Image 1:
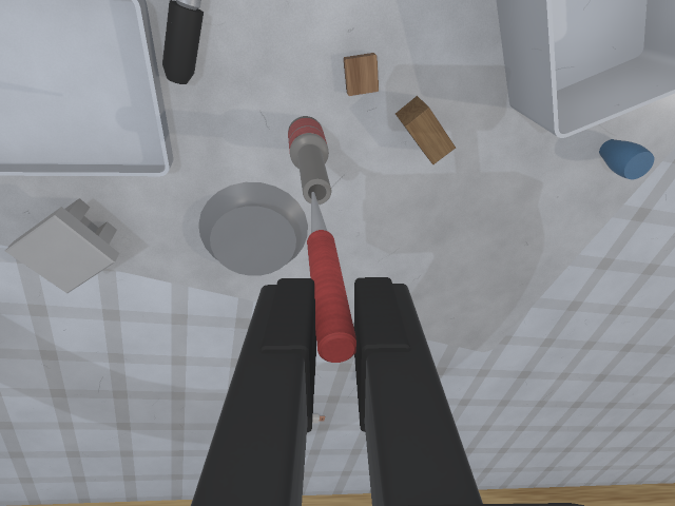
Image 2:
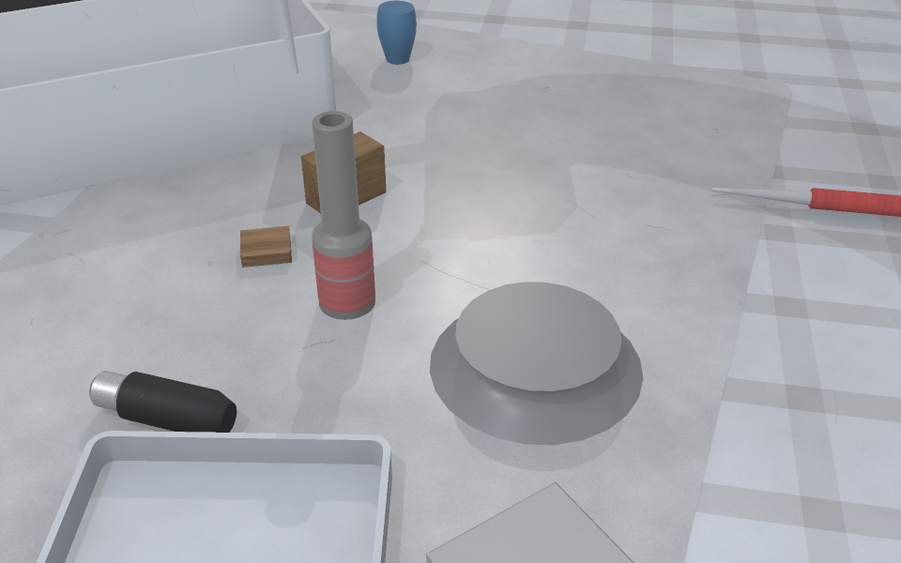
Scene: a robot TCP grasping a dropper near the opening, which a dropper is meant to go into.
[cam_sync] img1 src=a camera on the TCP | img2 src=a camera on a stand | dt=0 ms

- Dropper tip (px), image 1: [313, 193]
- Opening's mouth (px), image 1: [317, 192]
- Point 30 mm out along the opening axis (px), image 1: [323, 223]
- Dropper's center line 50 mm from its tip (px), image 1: [321, 245]
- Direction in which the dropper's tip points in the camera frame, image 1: [-0.11, -0.50, 0.86]
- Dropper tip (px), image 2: [296, 73]
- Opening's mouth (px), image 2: [332, 120]
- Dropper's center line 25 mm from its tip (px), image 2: [281, 5]
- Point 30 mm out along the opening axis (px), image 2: [325, 43]
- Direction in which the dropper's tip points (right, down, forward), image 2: [0.10, 0.77, 0.64]
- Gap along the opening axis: 20.8 mm
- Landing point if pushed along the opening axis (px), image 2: [302, 125]
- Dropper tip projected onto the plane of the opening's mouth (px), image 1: [309, 173]
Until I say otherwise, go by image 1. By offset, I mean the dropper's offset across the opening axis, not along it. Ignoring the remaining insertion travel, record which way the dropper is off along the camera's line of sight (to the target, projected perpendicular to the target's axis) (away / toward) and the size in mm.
Toward, 11.2 mm
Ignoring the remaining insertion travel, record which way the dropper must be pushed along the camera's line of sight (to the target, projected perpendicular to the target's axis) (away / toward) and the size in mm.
Away, 11.2 mm
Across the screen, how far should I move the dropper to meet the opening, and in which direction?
2.1 mm to the right
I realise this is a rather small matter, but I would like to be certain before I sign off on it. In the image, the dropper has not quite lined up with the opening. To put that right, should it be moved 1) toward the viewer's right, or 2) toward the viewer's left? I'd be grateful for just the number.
1
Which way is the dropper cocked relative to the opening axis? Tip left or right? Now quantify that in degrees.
0°
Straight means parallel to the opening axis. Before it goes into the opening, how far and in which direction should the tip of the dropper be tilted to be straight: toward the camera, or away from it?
6° toward the camera
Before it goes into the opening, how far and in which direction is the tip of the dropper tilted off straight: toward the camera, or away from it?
6° away from the camera
